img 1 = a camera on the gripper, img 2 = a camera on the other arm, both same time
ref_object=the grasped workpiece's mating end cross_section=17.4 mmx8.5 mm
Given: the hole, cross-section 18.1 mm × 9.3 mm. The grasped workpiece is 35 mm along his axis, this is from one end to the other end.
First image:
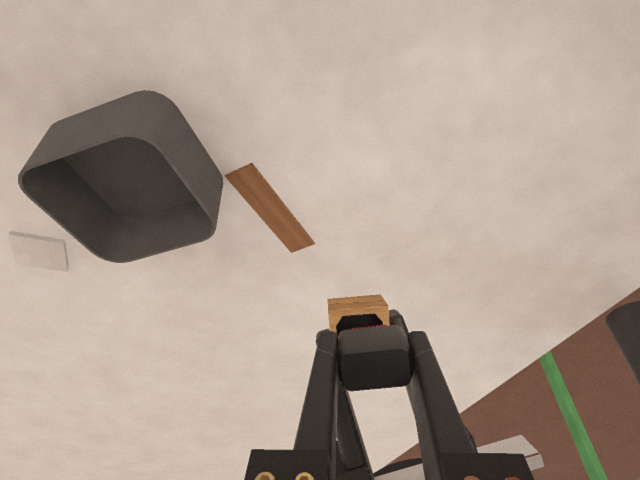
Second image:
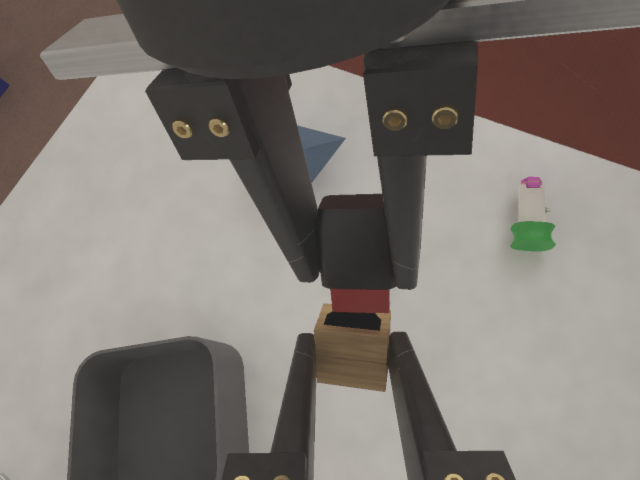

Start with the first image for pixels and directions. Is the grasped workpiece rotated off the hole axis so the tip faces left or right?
Right

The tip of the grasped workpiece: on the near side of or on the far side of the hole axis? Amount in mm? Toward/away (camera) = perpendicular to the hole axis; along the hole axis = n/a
Far side, 3.1 mm

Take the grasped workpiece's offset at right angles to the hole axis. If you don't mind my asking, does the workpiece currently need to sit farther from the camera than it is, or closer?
closer

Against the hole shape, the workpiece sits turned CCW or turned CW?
CCW

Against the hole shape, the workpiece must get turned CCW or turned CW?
CW

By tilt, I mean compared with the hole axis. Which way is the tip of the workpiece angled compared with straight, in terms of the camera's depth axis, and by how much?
Away from the camera, 2°

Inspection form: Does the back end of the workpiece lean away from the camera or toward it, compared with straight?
The back end leans 2° toward the camera.

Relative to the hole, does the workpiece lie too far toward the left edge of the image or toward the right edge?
It lies too far toward the right edge.

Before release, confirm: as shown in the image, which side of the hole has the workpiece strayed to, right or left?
Right
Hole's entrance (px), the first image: (359, 326)
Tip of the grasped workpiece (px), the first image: (370, 337)
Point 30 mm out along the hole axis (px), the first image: (367, 351)
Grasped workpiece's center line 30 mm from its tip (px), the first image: (374, 364)
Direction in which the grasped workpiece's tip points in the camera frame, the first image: [0.07, -0.05, 1.00]
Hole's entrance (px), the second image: (353, 318)
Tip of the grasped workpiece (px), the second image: (362, 304)
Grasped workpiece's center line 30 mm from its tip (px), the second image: (356, 216)
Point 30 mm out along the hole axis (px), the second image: (352, 237)
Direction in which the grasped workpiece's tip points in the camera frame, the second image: [0.10, 0.90, 0.43]
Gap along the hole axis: 7.6 mm
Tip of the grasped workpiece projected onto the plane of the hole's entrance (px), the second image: (362, 324)
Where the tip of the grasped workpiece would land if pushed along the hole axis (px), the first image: (368, 331)

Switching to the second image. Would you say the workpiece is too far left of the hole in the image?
No

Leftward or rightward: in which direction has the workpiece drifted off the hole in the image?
Rightward
